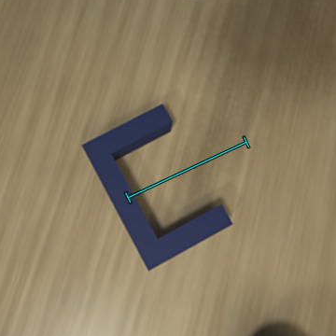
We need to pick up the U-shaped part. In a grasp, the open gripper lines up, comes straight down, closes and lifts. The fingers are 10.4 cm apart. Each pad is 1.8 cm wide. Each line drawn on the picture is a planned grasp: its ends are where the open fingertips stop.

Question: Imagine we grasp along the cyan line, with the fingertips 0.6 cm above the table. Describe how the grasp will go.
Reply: A finger hits the U-shaped part on the way in.
